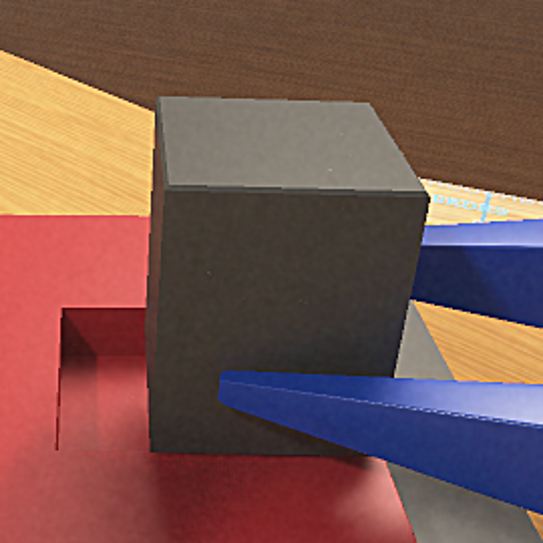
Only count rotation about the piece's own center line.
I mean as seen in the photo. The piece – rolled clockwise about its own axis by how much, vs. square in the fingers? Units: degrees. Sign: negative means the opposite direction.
-12
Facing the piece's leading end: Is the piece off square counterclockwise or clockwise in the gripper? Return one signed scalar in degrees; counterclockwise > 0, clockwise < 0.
-12
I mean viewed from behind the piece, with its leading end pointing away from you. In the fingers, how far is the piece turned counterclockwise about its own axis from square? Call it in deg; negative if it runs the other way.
12
